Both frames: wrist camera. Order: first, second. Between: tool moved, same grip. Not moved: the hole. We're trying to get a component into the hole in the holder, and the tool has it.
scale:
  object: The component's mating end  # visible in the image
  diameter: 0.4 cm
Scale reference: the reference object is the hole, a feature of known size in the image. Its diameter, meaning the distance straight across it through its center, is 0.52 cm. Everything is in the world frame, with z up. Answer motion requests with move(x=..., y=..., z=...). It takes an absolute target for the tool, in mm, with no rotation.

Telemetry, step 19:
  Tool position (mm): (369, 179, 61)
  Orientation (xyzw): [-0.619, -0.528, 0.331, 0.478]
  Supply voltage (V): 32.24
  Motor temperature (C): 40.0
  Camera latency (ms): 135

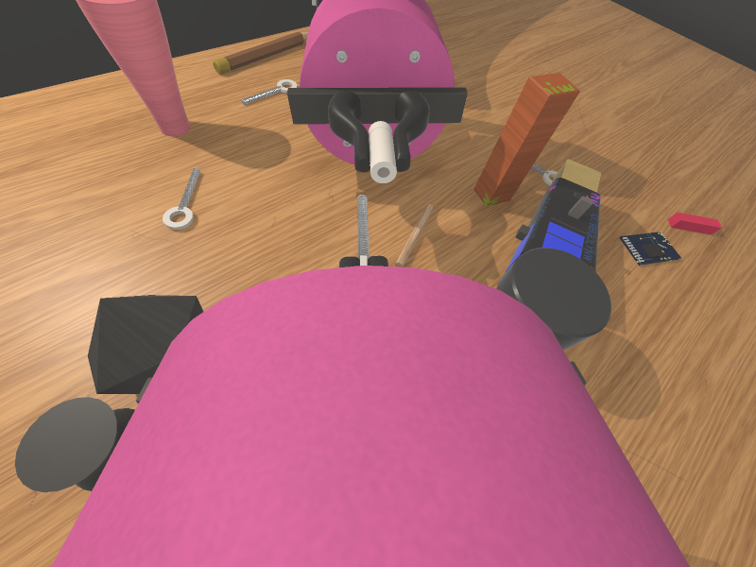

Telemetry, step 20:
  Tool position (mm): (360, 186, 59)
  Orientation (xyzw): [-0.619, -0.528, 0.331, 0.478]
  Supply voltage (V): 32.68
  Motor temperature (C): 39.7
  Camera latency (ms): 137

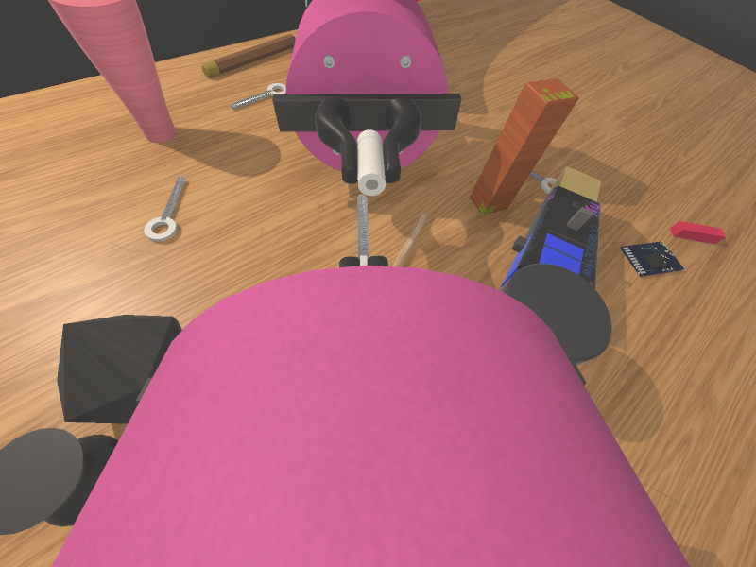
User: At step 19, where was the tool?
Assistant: (369, 179, 61)
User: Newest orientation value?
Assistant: [-0.619, -0.528, 0.331, 0.478]
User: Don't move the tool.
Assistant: move(x=360, y=186, z=59)
